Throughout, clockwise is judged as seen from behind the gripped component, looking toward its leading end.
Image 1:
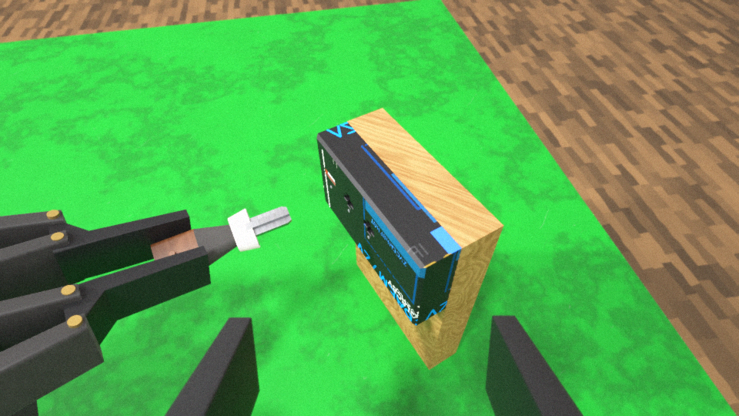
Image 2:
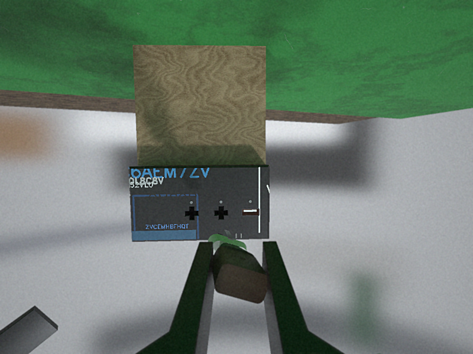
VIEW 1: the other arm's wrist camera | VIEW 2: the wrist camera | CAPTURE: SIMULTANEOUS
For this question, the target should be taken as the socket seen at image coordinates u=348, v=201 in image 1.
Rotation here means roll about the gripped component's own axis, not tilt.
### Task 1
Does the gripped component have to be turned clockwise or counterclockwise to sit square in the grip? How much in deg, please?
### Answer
Counterclockwise, 20 deg
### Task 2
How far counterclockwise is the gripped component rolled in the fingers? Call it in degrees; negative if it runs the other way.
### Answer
-20
